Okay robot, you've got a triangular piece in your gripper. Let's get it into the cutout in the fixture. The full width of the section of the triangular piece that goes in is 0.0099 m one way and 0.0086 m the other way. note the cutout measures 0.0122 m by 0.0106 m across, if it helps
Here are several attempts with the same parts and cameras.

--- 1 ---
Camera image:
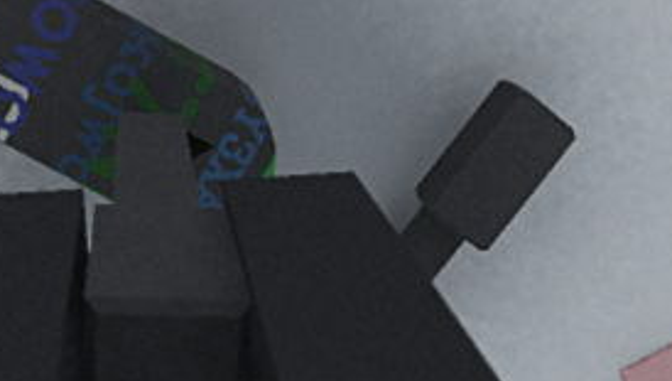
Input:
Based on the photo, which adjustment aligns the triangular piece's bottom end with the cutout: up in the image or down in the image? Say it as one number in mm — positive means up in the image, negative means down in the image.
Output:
-3.3
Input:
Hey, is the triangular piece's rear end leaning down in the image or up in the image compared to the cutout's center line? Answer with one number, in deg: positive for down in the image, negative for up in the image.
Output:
1.8
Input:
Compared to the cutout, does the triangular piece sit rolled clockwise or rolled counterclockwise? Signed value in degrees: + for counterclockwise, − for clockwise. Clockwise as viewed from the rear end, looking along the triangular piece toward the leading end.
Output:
26.5
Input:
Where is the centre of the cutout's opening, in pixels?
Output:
(170, 147)
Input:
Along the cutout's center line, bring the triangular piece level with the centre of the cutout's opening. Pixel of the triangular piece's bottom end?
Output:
(150, 126)
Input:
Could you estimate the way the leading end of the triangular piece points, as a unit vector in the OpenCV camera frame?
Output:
[-0.06, -0.26, 0.96]
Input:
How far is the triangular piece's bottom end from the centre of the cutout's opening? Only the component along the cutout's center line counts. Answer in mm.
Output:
Unclear from nearly end-on: probably 0 to 9 mm. A side view would help.

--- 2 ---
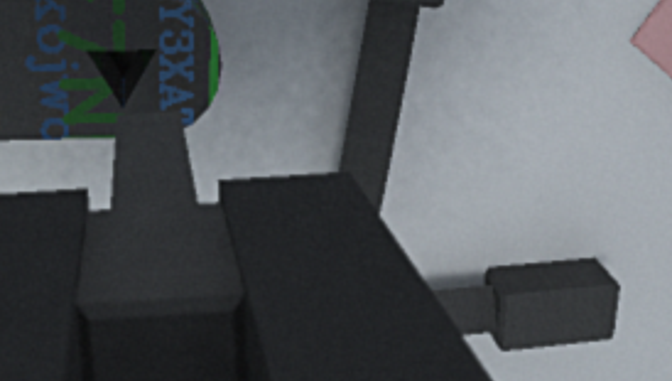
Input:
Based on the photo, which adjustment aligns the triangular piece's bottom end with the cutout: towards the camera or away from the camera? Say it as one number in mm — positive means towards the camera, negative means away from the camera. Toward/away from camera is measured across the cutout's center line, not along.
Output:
4.3
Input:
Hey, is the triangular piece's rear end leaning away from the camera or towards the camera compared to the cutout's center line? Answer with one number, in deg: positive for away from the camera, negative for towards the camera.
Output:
-5.2
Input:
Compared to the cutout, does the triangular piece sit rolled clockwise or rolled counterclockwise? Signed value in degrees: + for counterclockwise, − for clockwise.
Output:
2.5
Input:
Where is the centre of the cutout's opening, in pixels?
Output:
(122, 69)
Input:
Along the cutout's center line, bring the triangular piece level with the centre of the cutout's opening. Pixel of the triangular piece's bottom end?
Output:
(147, 93)
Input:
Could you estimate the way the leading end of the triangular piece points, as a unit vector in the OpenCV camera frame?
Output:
[-0.06, -0.26, 0.96]
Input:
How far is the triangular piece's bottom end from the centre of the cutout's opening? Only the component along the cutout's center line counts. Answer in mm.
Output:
20.5 mm

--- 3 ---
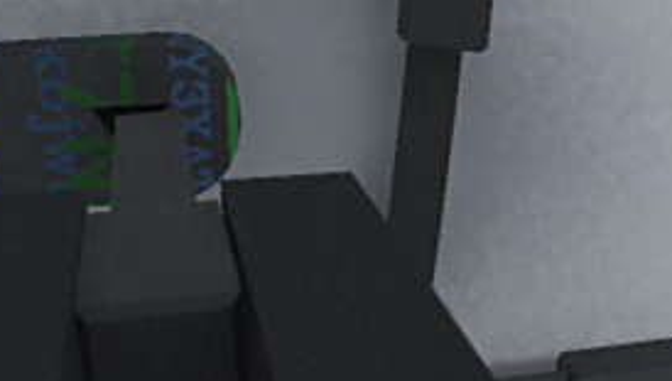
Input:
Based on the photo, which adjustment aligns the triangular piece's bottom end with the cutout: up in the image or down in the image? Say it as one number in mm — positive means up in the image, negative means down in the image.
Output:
0.4
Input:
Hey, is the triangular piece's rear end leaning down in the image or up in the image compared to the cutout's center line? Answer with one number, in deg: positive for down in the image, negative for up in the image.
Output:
3.4
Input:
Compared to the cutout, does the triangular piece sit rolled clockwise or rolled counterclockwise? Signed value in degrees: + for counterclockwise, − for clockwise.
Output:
2.6
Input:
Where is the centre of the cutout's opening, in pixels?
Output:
(131, 127)
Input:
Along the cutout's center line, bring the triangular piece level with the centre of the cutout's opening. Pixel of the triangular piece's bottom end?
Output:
(149, 129)
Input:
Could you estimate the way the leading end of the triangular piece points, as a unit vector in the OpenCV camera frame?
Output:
[-0.06, -0.26, 0.96]
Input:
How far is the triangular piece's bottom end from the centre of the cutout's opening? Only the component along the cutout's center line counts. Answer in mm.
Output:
Unclear from nearly end-on: probably 0 to 6 mm. A side view would help.

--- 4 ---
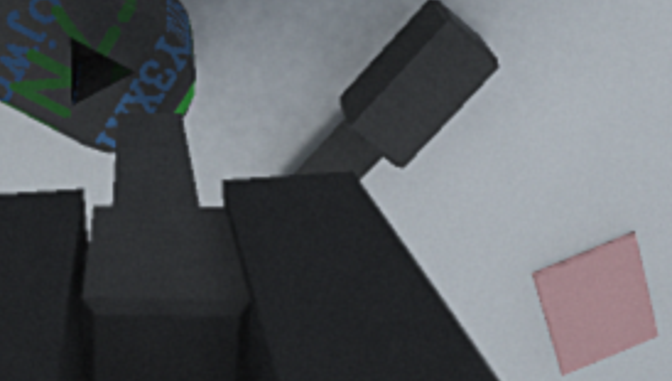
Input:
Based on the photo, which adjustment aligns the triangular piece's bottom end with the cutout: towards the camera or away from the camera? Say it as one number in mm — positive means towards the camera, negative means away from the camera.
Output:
4.8
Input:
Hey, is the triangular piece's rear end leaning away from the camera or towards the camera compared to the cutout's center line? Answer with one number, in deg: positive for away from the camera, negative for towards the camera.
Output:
-11.5
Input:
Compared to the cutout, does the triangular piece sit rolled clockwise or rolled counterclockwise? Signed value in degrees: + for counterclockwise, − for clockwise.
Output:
29.1
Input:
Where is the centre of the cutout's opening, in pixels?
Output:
(92, 72)
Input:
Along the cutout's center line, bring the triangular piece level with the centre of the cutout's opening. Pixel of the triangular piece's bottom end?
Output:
(149, 103)
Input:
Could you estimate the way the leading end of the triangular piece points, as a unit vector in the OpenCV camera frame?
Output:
[-0.06, -0.26, 0.96]
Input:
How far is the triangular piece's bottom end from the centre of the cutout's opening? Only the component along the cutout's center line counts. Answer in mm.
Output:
10.8 mm

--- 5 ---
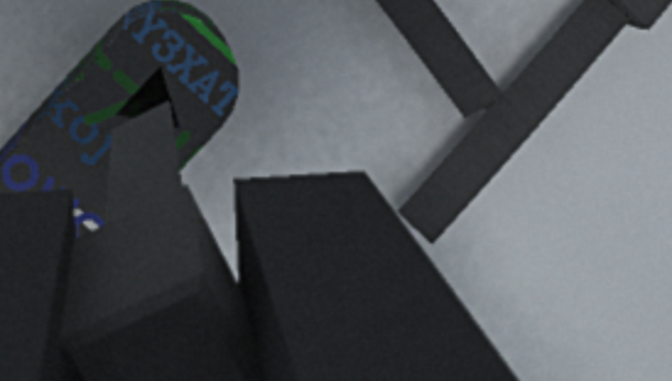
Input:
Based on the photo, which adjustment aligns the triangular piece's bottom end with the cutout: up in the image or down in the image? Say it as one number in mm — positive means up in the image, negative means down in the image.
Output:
-1.3
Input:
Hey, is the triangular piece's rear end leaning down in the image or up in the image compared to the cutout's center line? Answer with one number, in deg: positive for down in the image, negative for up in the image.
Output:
0.0
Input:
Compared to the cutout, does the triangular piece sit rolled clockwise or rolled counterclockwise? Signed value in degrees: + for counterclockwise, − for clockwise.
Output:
-20.7
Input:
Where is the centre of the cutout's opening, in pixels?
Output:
(151, 102)
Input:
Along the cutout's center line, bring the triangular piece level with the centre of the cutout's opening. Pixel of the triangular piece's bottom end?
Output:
(146, 95)
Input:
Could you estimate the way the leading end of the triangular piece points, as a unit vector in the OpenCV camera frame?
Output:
[-0.06, -0.26, 0.96]
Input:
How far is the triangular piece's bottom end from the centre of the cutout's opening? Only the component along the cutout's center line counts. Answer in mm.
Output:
Unclear from nearly end-on: probably 13 to 34 mm. A side view would help.

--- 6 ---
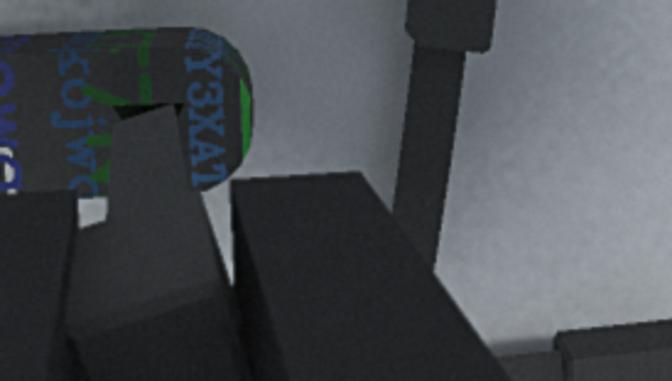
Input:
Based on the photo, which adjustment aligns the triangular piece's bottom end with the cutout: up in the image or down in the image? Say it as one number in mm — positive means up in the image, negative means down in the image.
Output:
-1.7
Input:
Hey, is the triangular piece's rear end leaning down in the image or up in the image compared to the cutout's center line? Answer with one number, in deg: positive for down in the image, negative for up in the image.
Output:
-0.6
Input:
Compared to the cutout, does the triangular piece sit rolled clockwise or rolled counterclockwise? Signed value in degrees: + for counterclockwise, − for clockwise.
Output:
15.1
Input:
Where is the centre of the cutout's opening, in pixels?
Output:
(149, 124)
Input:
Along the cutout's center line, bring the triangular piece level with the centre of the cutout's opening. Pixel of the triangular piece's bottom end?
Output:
(154, 114)
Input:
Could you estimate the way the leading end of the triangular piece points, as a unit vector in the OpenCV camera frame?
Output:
[-0.06, -0.26, 0.96]
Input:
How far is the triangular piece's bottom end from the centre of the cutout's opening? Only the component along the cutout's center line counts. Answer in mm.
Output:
Unclear from nearly end-on: probably 0 to 17 mm. A side view would help.

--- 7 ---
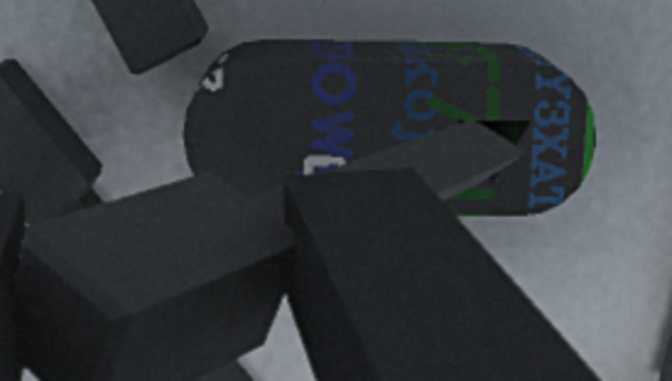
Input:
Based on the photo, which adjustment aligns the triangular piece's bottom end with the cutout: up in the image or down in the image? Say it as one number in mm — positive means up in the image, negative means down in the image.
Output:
-1.4
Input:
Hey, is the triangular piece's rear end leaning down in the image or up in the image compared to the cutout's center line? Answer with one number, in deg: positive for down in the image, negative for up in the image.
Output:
-0.1
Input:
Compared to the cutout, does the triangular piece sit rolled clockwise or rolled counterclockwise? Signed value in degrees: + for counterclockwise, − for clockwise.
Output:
-22.2
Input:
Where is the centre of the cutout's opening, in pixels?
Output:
(493, 142)
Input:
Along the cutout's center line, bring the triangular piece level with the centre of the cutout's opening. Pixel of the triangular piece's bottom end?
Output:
(480, 132)
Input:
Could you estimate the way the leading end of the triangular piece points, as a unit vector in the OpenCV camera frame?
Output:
[0.64, -0.19, 0.75]
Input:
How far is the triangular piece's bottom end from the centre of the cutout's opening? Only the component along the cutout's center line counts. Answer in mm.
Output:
12.9 mm

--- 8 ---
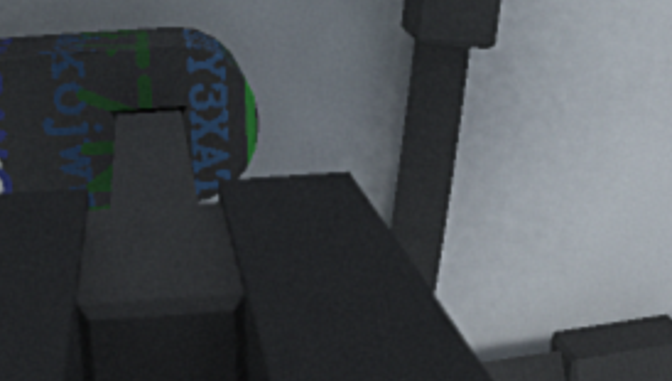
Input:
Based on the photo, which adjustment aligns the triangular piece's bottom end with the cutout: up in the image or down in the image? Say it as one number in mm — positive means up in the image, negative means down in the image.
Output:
0.0
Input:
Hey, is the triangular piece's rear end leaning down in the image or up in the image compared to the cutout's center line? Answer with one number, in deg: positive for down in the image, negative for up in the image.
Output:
0.0
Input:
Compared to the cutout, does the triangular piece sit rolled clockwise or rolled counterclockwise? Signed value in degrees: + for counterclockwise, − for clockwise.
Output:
0.0
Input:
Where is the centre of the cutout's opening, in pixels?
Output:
(149, 130)
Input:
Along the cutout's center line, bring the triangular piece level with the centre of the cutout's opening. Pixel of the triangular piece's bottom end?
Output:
(149, 130)
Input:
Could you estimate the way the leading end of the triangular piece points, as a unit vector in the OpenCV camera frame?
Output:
[-0.06, -0.26, 0.96]
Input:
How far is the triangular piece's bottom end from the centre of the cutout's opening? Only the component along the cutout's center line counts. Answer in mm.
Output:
Unclear from nearly end-on: probably 0 to 6 mm. A side view would help.
